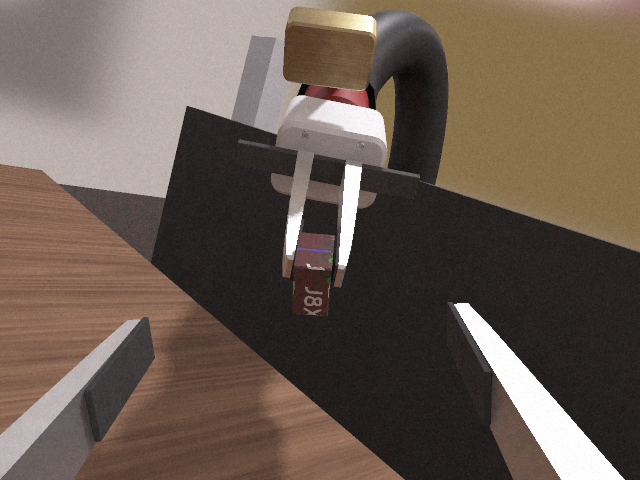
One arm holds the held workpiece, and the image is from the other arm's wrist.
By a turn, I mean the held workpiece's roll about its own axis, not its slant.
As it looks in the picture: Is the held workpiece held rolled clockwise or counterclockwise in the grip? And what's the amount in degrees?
7 degrees counterclockwise
